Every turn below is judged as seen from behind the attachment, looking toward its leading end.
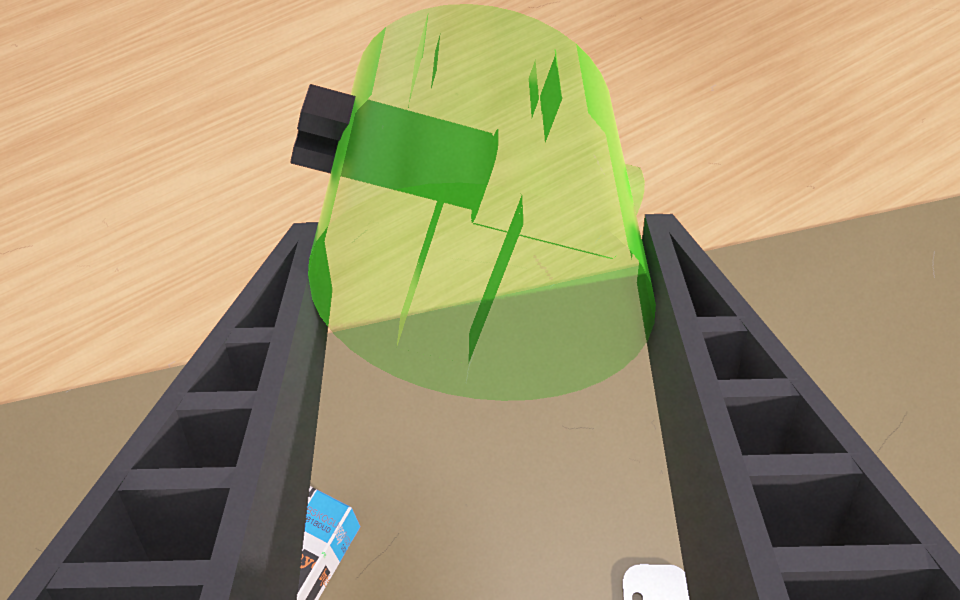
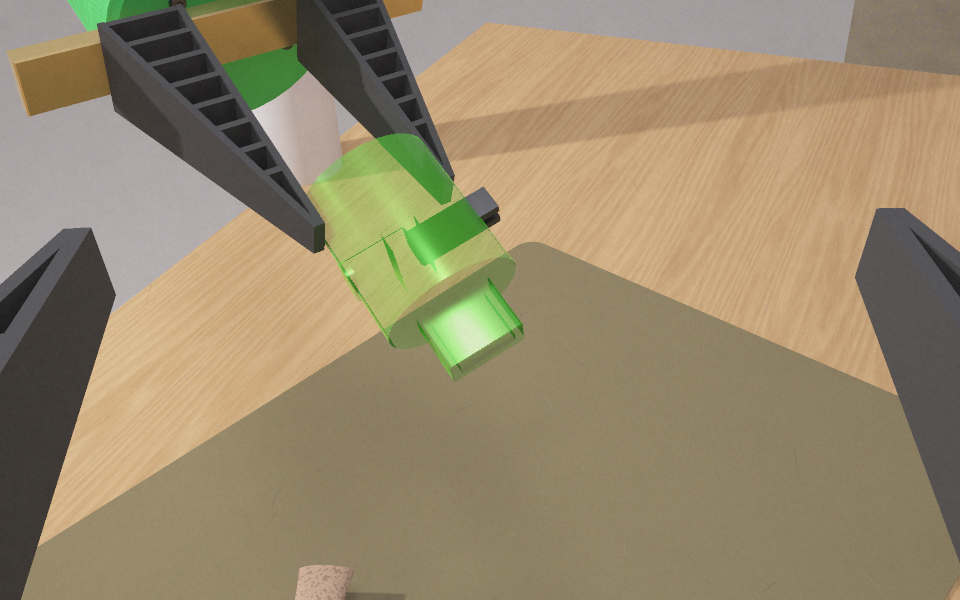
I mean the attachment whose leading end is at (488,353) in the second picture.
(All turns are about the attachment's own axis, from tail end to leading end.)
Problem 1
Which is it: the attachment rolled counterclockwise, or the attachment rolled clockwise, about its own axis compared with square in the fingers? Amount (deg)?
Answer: Clockwise, 18 deg

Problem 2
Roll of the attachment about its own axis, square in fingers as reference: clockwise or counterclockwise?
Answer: Clockwise
